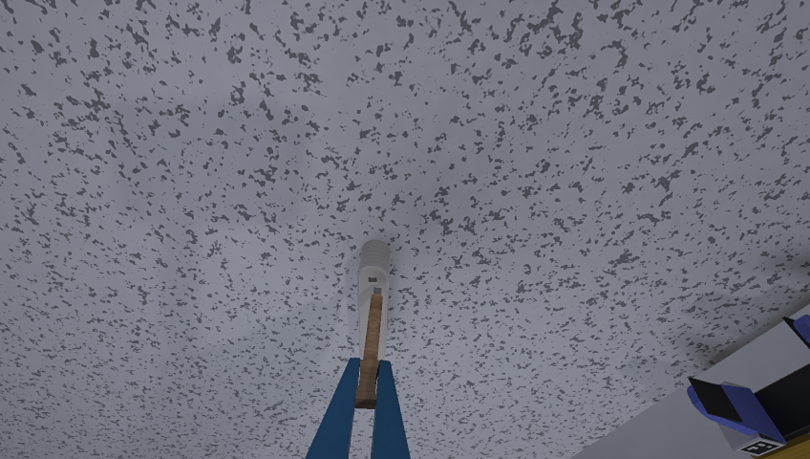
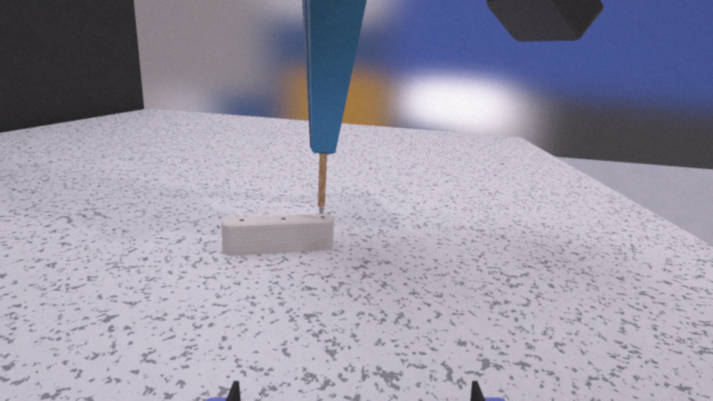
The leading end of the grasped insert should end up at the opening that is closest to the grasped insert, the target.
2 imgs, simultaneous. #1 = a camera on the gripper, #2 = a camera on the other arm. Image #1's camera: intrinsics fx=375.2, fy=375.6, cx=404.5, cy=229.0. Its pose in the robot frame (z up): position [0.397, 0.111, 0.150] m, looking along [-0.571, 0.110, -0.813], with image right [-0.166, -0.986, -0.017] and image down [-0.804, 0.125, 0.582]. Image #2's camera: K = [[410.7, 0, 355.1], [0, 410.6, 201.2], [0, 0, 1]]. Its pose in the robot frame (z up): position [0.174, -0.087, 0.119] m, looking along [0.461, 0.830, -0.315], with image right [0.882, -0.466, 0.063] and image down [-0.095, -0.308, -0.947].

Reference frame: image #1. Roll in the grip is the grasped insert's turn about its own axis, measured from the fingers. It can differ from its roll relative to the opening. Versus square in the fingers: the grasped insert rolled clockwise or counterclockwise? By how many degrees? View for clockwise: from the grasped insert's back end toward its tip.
Can't tell exactly from this view: somewhere between 25° clockwise and 17° counterclockwise. A closer look or another angle would help.
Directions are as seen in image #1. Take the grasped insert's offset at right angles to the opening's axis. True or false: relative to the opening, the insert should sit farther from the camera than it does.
False
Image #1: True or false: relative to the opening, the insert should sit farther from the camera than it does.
False
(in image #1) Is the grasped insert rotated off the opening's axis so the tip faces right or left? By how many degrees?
0°
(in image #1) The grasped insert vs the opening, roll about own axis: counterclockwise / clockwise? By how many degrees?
Hard to tell from this view: probably between 9° clockwise and 34° counterclockwise. A closer look or another angle would help.
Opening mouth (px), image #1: (372, 279)
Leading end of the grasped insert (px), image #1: (377, 289)
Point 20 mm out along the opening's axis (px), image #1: (368, 312)
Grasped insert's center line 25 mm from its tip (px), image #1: (373, 333)
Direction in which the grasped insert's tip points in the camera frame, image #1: [0.02, -0.58, 0.81]
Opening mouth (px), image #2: (322, 217)
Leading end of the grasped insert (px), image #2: (321, 212)
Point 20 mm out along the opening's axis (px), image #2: (323, 188)
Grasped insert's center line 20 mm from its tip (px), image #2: (322, 183)
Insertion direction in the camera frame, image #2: [-0.06, 0.95, 0.32]
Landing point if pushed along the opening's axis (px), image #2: (320, 218)
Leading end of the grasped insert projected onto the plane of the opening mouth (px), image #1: (378, 283)
